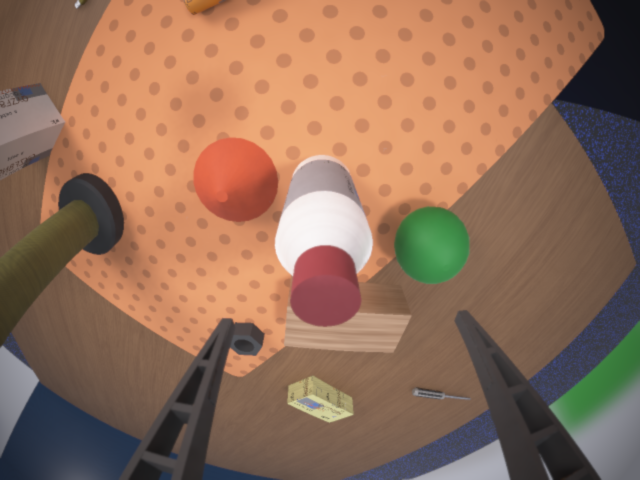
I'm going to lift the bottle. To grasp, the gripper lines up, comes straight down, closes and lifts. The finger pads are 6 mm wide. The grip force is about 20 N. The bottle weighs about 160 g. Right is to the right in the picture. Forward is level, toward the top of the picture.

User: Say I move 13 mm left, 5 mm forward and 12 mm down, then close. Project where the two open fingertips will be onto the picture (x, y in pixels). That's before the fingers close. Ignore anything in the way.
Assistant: (209, 291) and (422, 288)

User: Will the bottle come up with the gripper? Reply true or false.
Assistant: true
